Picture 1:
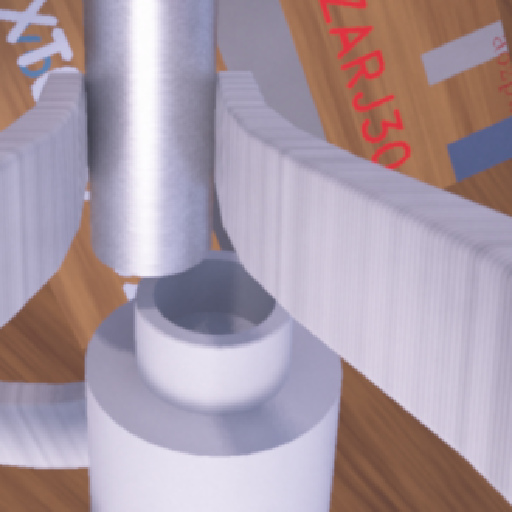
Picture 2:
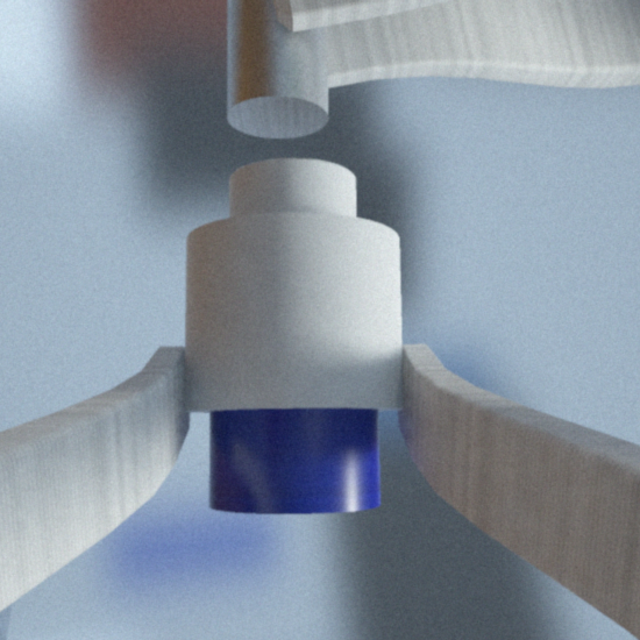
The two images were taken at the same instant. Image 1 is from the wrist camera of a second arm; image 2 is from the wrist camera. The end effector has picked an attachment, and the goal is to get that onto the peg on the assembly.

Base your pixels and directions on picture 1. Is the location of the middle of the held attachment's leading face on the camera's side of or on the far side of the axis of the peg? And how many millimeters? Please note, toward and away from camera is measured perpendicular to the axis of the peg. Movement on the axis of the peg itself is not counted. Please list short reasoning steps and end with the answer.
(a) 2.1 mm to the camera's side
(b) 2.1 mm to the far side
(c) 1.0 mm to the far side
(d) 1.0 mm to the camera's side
Picture 1: leading end at [214, 294], peg at [151, 240]
Picture 2: leading end at [292, 180], peg at [277, 118]
Let g be the gap along the axis, d the offset away from picture 1's camera, and s the offset to the right in picture 1
s ≈ 9.2 mm
In picture 1 it looks 7.9 mm out along the axis: 0.83 g - 0.56 d + 0.02 s = 7.9
In picture 2 it looks 2.7 mm across the axis (right is positive): -1.0 d + 0.06 s = 2.7
Solving: g = 7.8 mm, d = -2.1 mm
Final answer: a
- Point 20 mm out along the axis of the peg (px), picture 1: [151, 350]
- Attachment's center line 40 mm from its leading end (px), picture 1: [209, 497]
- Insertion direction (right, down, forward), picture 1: [0.00, -0.91, -0.41]
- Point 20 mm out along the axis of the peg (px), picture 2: [278, 231]
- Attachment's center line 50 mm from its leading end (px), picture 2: [294, 456]
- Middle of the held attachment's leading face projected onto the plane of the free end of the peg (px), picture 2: [292, 139]
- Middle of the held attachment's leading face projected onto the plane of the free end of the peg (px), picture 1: [215, 249]
